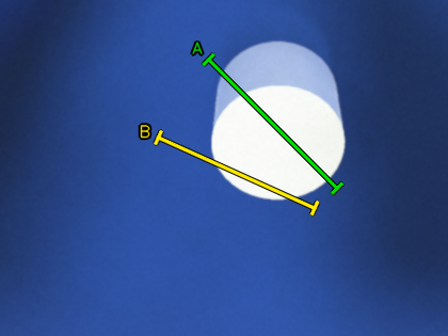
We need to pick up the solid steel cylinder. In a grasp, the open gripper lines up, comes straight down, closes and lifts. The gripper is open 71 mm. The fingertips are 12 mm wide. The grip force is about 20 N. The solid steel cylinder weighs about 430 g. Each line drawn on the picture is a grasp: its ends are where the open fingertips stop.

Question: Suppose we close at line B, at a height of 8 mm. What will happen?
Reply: The fingers miss it, and close on air.
